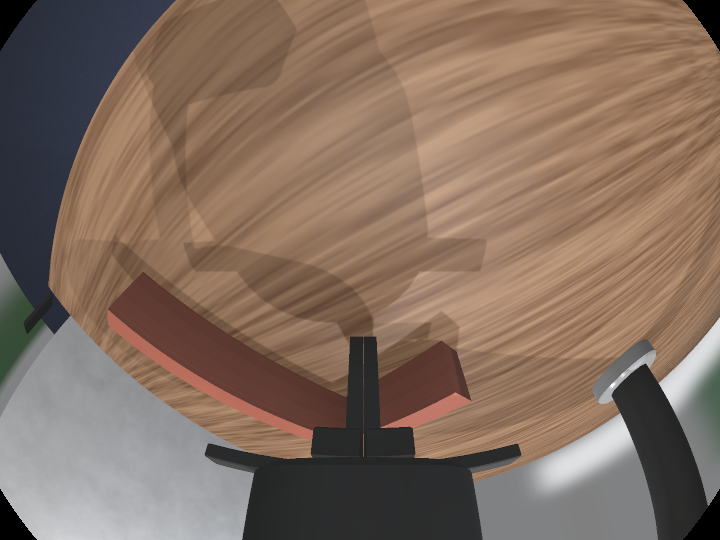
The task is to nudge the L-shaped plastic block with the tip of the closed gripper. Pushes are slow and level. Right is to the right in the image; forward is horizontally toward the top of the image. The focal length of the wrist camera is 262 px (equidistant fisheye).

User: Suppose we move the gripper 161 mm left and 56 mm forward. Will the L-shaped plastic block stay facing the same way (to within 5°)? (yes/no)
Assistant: yes

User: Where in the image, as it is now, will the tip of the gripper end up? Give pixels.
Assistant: [89, 253]
